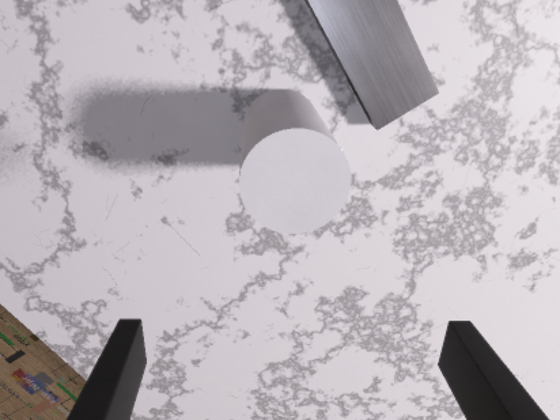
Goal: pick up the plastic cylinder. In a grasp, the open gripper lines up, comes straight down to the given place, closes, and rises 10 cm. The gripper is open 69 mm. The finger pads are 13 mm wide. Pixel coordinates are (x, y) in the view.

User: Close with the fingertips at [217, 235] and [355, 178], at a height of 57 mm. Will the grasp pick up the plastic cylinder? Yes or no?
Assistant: No
